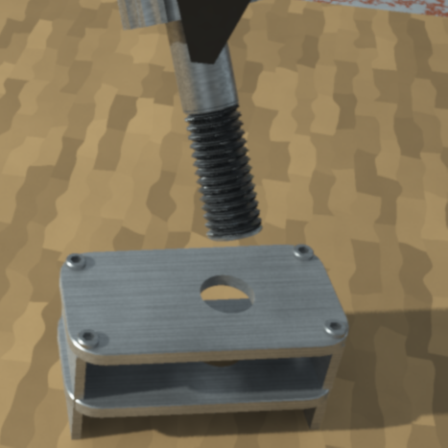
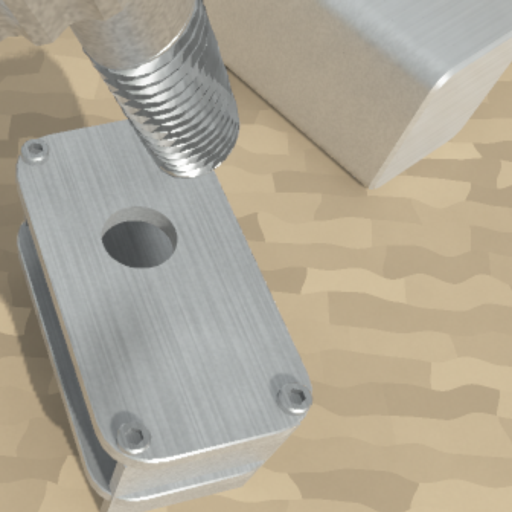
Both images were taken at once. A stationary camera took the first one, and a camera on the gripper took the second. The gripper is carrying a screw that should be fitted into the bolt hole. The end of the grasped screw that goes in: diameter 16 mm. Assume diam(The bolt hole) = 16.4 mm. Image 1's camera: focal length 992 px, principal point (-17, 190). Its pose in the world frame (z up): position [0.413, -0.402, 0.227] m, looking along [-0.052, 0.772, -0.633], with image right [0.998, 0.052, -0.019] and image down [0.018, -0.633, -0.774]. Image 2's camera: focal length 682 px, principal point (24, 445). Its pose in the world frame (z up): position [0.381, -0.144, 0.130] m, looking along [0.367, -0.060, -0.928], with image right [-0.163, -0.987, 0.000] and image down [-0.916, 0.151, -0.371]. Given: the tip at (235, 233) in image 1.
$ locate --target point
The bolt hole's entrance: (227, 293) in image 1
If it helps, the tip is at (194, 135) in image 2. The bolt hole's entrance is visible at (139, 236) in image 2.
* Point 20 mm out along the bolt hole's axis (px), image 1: (236, 245)
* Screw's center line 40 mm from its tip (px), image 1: (208, 95)
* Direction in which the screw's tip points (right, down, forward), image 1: [0.23, 0.96, 0.16]
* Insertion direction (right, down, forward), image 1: [0.02, 0.77, 0.63]
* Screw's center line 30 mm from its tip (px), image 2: (149, 38)
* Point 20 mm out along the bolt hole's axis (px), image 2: (155, 166)
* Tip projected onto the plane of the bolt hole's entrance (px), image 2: (163, 242)
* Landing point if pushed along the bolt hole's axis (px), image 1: (221, 305)
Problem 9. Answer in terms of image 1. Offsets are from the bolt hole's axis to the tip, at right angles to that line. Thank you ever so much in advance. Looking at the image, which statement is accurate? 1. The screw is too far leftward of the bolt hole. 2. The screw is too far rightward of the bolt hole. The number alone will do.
1
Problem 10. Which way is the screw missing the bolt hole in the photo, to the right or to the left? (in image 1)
It's missing it to the left.
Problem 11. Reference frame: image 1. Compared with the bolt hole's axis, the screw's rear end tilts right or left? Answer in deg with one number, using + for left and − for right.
20
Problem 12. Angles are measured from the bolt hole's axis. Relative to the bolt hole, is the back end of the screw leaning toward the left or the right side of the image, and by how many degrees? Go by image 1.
Toward the left side, 20 degrees
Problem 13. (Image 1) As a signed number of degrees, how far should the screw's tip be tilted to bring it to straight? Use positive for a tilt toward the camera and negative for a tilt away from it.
-25°
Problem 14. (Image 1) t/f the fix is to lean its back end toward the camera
true
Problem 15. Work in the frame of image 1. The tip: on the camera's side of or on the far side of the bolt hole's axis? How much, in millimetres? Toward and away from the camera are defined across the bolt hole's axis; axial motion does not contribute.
Camera's side, 5.2 mm
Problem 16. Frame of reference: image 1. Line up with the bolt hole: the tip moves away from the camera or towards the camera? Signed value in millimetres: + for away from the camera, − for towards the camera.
5.2
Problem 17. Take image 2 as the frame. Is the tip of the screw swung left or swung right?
It's swung right.
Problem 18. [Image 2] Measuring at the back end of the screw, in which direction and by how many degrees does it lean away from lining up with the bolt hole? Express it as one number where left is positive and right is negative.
+19°
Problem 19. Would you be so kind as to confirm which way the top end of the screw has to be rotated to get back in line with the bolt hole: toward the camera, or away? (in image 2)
Away
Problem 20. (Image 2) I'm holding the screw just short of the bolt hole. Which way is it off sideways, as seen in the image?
Right.
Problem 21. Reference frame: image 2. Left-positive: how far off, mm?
-5.3 mm
